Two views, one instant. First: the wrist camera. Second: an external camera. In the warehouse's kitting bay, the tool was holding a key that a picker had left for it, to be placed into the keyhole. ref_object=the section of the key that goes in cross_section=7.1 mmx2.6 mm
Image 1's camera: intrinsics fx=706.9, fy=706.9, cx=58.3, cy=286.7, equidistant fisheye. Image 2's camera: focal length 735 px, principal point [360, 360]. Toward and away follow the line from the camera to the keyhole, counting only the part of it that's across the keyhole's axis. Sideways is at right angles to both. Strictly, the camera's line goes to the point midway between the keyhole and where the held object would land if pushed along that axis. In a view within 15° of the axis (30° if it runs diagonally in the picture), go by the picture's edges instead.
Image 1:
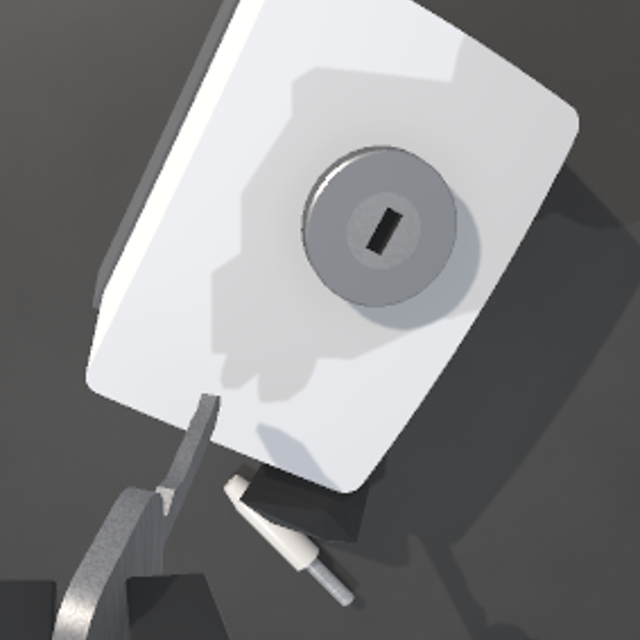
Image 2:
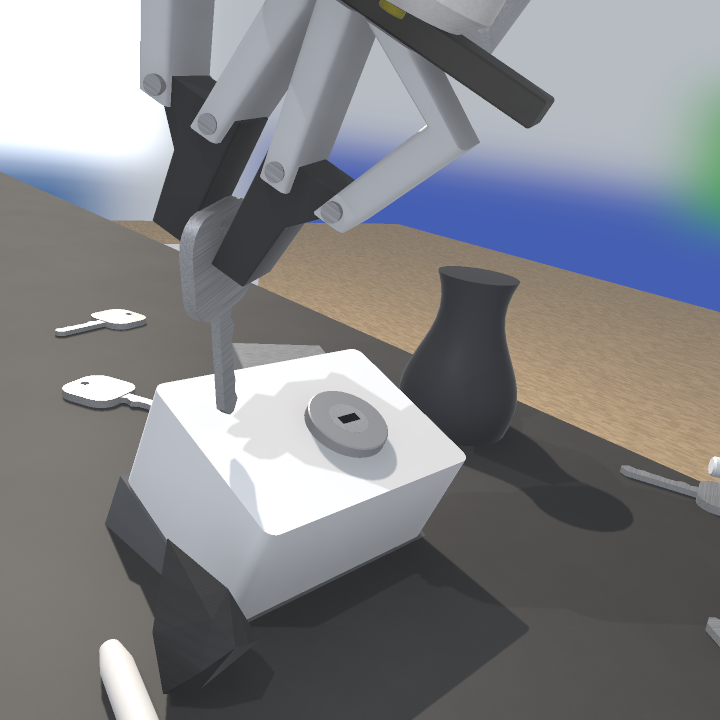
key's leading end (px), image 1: [213, 399]
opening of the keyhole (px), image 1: [384, 231]
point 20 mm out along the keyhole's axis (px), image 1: [424, 274]
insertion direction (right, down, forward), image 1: [0.14, -0.36, 0.92]
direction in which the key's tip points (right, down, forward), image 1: [0.42, -0.45, 0.79]
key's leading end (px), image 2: [227, 411]
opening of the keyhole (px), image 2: [349, 418]
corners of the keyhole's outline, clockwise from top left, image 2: [337, 417], [354, 412], [360, 419], [343, 424]
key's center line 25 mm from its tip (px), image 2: [223, 335]
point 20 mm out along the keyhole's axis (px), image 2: [373, 369]
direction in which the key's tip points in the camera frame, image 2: [-0.05, 0.84, 0.54]
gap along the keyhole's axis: 2.0 mm
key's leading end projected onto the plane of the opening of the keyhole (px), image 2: [225, 416]
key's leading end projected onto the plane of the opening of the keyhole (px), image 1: [212, 394]
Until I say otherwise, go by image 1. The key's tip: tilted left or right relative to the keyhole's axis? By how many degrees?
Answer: 19 deg right
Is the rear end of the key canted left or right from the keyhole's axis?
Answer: left
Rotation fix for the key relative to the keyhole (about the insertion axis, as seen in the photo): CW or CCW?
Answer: CW
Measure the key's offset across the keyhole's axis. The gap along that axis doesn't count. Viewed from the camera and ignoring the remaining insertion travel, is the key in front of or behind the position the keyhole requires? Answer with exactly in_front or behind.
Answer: behind
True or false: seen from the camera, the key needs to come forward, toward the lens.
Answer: True
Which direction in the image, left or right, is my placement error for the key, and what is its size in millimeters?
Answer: Left, 38.0 mm
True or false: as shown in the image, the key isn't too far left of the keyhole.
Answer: False
